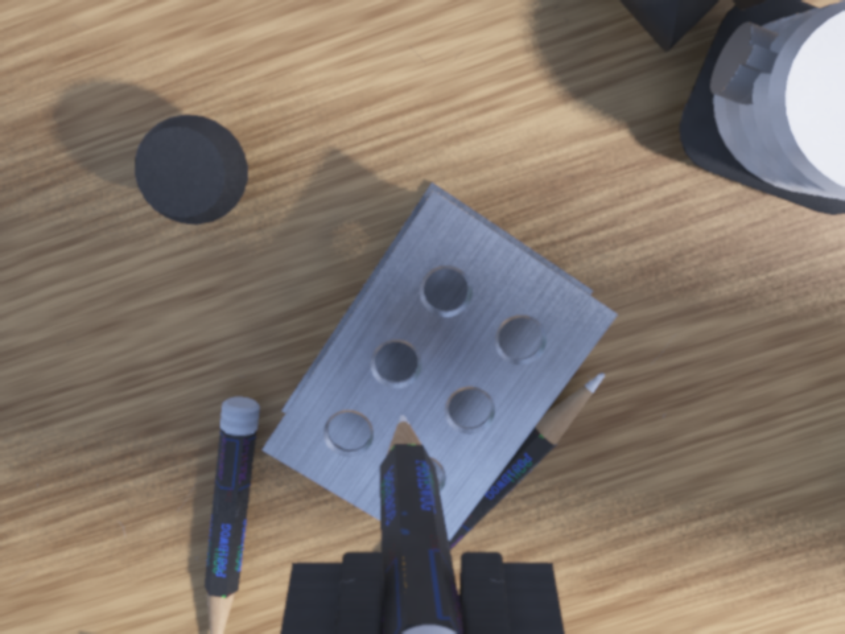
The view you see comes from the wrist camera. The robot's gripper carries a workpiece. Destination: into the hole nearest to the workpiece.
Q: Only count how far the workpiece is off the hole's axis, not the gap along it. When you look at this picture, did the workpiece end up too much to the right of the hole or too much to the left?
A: right
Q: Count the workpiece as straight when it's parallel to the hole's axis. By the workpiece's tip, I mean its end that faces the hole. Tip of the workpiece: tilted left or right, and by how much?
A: Left by 4°
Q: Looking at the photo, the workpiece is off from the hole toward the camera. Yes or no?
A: No
